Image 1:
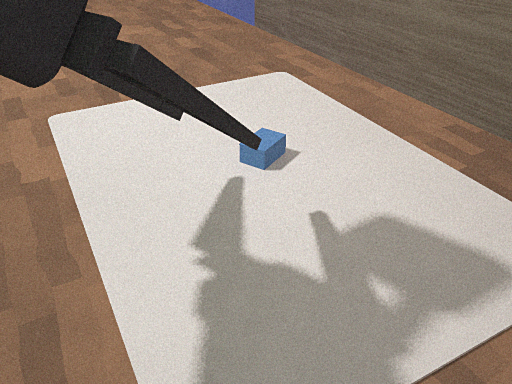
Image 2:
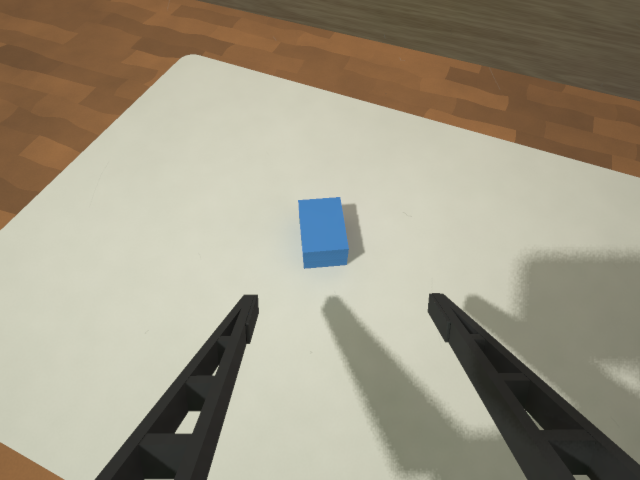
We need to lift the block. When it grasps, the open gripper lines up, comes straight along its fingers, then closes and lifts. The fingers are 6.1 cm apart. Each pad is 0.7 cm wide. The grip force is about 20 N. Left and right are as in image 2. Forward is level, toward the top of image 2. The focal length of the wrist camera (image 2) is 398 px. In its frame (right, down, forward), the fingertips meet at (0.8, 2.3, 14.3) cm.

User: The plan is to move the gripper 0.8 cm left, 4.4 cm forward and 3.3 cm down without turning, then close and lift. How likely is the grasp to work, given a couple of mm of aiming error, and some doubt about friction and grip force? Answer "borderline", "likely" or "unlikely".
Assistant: borderline

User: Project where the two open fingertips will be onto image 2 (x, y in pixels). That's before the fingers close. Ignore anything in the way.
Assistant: (259, 247) and (383, 247)

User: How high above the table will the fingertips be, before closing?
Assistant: 1.7 cm

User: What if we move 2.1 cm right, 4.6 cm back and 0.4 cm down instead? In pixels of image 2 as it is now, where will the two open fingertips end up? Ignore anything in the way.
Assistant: (315, 447) and (513, 445)

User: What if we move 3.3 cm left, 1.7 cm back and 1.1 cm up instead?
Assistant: (144, 339) and (340, 337)
